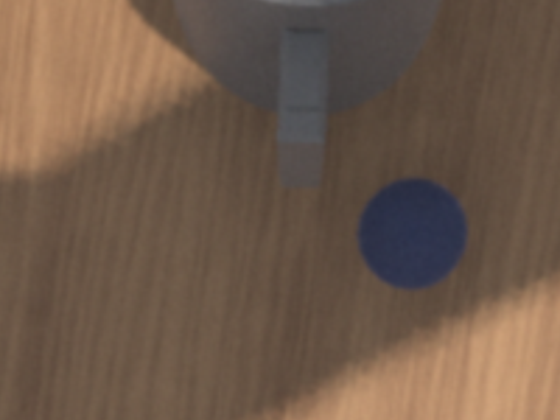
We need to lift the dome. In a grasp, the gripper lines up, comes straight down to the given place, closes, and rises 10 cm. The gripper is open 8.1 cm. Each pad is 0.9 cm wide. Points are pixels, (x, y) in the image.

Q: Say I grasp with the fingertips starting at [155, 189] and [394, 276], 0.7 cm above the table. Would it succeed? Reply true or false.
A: false
